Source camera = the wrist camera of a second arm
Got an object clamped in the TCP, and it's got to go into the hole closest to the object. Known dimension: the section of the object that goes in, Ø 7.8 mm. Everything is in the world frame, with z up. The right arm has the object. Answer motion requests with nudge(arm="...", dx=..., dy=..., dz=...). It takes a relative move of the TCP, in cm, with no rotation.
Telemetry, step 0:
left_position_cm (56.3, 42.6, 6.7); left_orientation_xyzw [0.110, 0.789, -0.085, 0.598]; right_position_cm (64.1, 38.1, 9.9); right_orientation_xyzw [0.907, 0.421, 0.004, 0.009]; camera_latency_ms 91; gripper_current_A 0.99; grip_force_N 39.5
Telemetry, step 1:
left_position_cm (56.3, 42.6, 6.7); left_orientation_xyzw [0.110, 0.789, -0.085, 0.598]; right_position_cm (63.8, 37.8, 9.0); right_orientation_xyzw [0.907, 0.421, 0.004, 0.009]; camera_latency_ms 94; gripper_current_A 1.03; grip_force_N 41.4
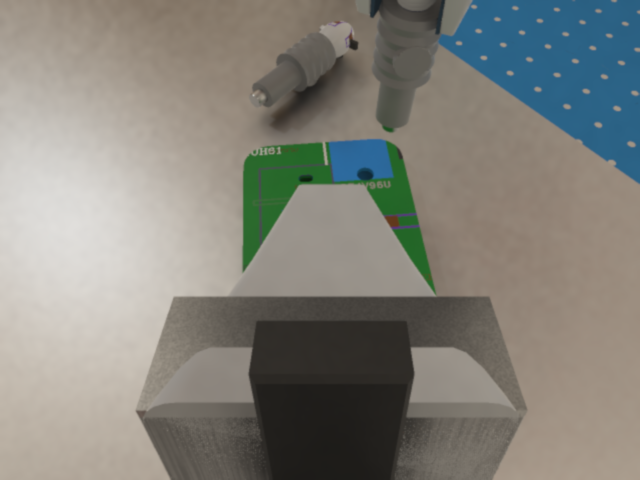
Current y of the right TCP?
37.8 cm
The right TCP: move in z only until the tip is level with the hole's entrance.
nudge(arm="right", dx=0.0, dy=0.0, dz=-3.0)
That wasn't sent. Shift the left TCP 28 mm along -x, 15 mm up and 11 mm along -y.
nudge(arm="left", dx=-2.8, dy=-1.1, dz=1.5)
